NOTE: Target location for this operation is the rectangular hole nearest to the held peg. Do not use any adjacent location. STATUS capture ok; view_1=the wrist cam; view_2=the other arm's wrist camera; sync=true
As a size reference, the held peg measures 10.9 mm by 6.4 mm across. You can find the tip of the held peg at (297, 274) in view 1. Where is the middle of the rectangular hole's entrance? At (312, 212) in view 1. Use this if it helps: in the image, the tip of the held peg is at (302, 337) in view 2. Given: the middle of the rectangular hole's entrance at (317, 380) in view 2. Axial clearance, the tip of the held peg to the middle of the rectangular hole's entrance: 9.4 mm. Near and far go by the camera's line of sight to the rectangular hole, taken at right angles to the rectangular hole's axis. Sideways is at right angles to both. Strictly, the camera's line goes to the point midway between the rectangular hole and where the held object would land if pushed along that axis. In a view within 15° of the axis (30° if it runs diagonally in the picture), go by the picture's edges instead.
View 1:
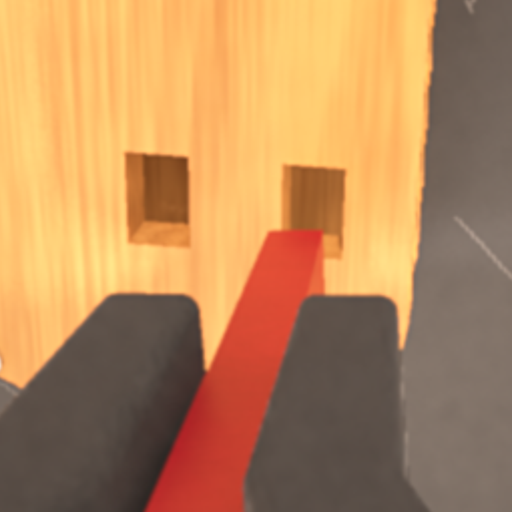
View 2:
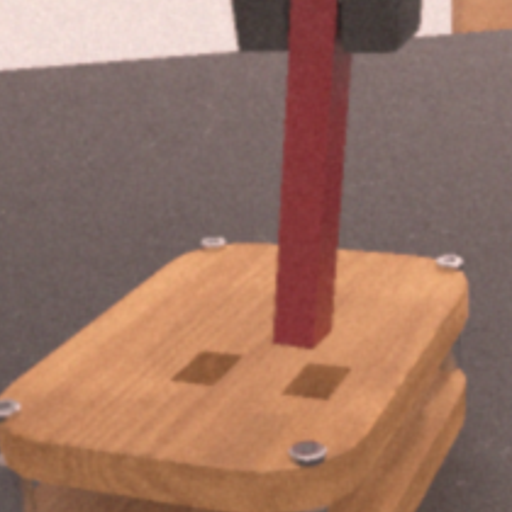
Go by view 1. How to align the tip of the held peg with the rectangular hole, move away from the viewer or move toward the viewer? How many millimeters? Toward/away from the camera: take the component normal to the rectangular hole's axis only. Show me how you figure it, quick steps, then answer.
View 1: tip at (297, 274), rectangular hole at (312, 212)
View 2: tip at (302, 337), rectangular hole at (317, 380)
Let g be the gap along the axis, d the offset away from view 1's camera, and s the offset to the right in view 1
s ≈ 0.8 mm
In view 1 it looks 7.5 mm out along the axis: 0.39 g + 0.92 d - 0.01 s = 7.5
In view 2 it looks 6.8 mm out along the axis: 0.9 g - 0.34 d - 0.26 s = 6.8
Solving: g = 9.4 mm, d = 4.2 mm
Answer: Toward, 4.2 mm

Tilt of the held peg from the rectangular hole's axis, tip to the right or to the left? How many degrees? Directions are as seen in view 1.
Left, 1°

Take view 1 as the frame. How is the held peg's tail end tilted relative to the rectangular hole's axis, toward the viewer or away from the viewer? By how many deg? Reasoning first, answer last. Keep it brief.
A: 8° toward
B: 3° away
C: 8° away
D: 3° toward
If it were straight, the held peg would be seen about 26° from end-on
It's seen about 18° from end-on
Its tail end leans 26 - 18 = 8° toward the viewer, so its tip points away from the viewer
Answer: A
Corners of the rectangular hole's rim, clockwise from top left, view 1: (281, 163), (346, 168), (342, 259), (280, 255)
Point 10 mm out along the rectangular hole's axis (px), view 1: (301, 243)
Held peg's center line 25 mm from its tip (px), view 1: (275, 349)
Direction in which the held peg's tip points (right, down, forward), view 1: [-0.09, -0.25, 0.96]
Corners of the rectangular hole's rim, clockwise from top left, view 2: (307, 362), (353, 367), (327, 400), (279, 394)
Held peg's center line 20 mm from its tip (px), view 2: (311, 208)
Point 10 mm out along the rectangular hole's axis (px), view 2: (314, 323)
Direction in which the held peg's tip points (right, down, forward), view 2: [-0.06, 0.93, 0.35]
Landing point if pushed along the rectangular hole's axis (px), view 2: (305, 391)
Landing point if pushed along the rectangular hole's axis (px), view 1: (308, 243)

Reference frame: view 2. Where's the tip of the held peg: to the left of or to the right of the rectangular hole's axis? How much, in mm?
Left, 1.9 mm

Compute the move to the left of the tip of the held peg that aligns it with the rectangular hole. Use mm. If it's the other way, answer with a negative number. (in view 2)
-1.9
